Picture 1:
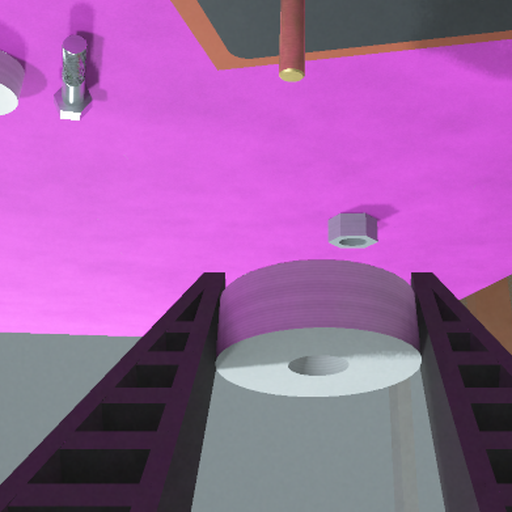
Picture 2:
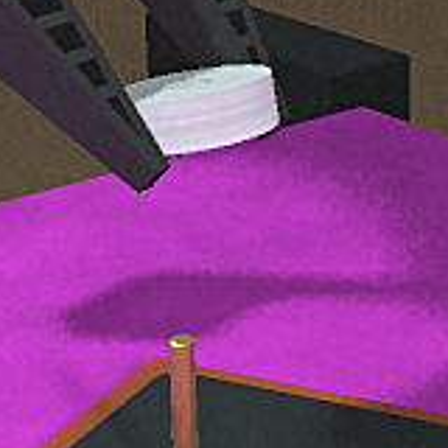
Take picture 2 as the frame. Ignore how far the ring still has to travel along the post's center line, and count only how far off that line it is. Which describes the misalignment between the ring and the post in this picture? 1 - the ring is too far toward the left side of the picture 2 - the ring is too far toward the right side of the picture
2
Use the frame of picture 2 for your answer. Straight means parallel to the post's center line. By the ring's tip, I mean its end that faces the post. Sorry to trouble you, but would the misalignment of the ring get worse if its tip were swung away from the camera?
No
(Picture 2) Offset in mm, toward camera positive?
-3.0 mm
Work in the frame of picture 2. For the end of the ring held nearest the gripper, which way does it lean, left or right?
left
